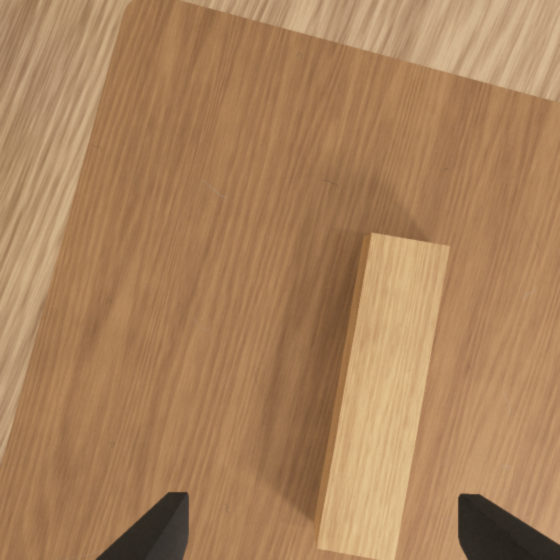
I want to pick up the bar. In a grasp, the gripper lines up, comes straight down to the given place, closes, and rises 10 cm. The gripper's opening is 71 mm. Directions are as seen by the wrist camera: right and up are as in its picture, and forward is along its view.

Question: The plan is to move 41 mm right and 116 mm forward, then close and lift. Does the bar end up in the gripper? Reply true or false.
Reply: true

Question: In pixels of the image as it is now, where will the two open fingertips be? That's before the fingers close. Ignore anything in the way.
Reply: [309, 392] and [438, 393]

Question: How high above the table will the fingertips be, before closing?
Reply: 10 mm
